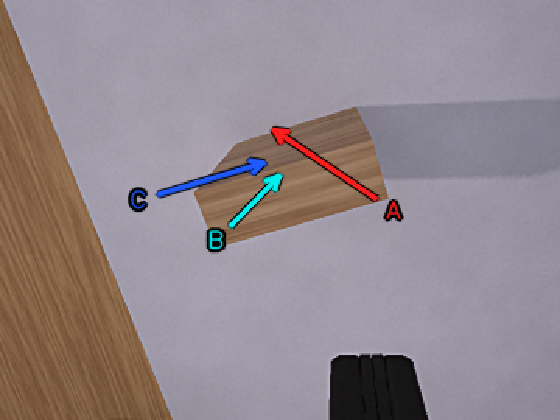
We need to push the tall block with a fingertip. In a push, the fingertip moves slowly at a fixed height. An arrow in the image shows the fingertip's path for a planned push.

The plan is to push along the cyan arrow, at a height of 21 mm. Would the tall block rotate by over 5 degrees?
Yes.
